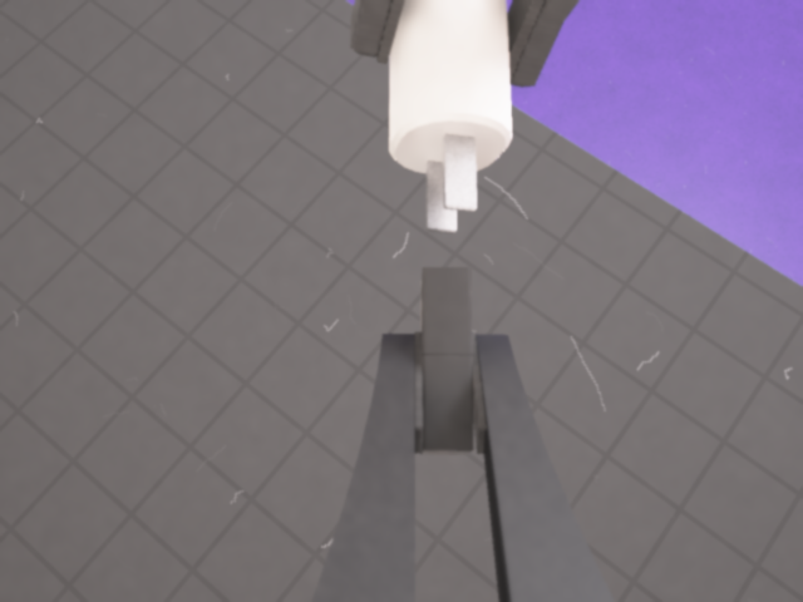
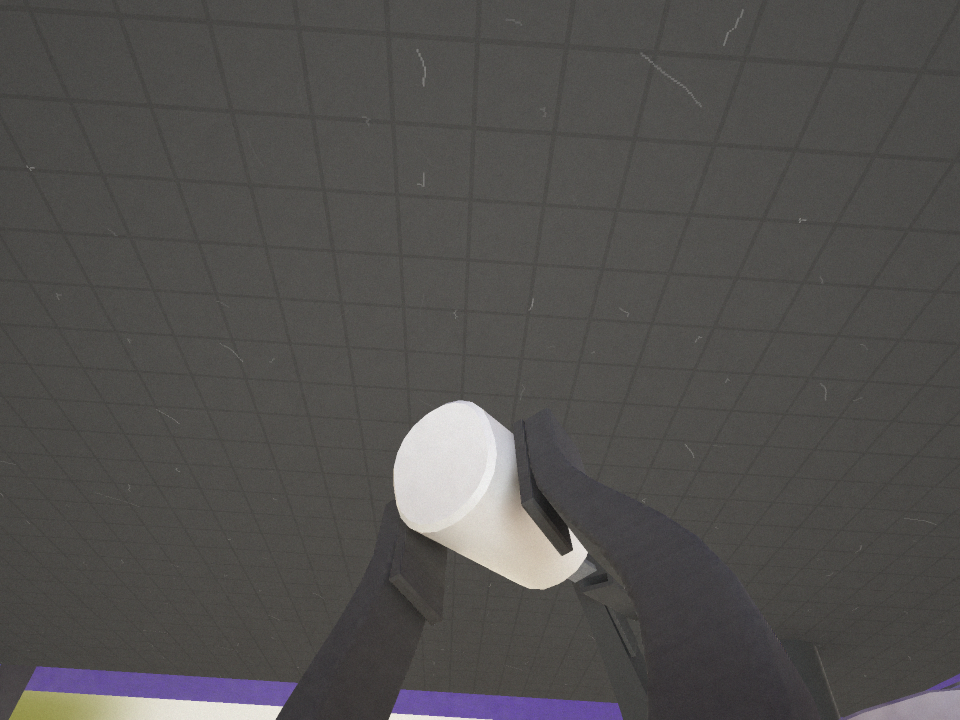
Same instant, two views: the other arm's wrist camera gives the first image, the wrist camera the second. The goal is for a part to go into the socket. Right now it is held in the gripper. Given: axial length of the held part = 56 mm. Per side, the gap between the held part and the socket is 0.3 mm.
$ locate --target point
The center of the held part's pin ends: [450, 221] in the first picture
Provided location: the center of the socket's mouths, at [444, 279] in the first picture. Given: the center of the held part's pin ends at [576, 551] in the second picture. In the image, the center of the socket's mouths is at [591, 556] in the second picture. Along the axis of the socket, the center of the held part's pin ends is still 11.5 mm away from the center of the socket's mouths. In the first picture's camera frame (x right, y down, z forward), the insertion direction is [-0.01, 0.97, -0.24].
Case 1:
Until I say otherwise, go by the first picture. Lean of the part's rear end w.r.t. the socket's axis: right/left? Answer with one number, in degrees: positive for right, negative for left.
0

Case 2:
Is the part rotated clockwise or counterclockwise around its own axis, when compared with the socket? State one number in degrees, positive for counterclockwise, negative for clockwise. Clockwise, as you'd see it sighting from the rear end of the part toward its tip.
14

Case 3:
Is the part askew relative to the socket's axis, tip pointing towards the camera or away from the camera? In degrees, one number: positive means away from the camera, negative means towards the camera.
-1

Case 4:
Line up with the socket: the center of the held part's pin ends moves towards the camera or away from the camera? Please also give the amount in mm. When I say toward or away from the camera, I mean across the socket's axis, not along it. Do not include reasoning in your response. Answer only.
Away, 2.4 mm

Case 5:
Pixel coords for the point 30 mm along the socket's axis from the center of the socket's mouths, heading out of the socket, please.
[443, 142]

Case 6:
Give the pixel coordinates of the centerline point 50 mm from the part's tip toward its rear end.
[447, 7]

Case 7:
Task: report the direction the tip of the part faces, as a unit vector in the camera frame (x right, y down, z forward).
[0.00, 0.97, -0.26]

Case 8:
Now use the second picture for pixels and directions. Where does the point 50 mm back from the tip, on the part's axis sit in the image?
[456, 472]

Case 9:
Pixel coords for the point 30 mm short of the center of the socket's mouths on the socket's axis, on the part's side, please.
[533, 518]

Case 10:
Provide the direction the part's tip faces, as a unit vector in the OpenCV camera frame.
[0.58, 0.52, 0.63]

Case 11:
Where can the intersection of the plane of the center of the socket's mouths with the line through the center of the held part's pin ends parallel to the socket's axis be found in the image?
[596, 564]

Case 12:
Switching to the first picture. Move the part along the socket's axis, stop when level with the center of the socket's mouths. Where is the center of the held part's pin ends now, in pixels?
[450, 275]

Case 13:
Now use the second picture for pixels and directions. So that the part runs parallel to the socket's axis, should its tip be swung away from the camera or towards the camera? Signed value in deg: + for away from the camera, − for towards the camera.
1
